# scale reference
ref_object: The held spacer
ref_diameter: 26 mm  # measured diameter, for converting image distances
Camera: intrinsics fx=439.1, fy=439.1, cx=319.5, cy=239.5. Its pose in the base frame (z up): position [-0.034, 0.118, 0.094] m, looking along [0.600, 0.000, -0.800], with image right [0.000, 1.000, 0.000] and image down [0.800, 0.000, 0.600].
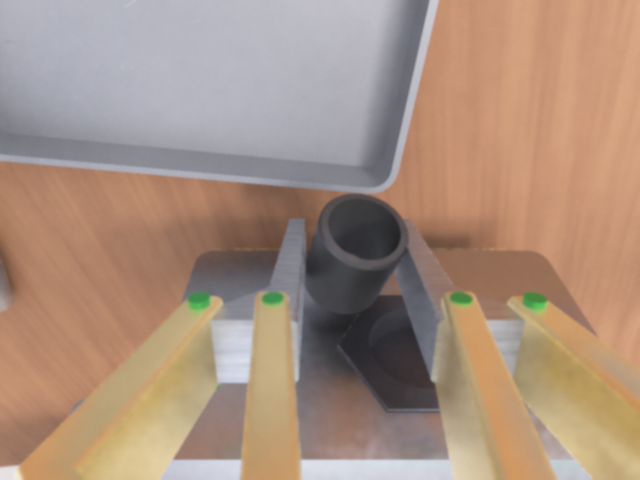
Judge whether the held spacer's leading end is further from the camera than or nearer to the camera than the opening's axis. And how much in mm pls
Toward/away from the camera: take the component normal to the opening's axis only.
further, 17.0 mm
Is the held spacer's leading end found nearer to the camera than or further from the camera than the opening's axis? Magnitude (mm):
further, 17.0 mm
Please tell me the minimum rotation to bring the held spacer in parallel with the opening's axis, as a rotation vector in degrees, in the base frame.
[0, -19, 11]
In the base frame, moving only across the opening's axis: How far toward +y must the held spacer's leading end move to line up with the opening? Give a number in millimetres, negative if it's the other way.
22.8
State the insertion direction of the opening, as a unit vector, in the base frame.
[1.00, 0.00, 0.00]
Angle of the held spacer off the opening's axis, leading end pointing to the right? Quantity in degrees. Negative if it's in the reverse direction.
-14
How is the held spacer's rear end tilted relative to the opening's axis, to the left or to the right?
right
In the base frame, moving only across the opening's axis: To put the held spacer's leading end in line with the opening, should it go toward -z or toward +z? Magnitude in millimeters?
+z, 21.7 mm
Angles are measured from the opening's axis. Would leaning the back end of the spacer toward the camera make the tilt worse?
Yes
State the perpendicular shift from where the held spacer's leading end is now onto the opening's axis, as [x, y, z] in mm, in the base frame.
[0.0, 22.8, 21.7]
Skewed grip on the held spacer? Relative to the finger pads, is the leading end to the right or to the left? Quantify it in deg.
left, 10 degrees
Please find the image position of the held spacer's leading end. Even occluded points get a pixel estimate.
(342, 277)
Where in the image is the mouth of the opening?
(420, 344)
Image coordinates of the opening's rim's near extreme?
(419, 388)
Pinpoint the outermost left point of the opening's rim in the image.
(369, 337)
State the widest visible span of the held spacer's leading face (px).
79 px
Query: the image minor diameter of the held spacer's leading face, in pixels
67 px
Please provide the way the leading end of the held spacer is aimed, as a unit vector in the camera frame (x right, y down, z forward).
[-0.18, 0.55, 0.81]
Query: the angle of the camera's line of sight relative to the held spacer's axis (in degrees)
32 degrees
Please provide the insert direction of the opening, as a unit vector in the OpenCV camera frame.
[0.00, 0.80, 0.60]
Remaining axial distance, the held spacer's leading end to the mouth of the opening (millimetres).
7.4 mm
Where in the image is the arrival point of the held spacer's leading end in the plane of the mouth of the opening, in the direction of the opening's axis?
(341, 293)
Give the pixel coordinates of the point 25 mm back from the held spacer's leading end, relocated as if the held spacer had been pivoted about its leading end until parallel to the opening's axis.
(344, 214)
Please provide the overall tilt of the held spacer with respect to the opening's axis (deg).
22 degrees
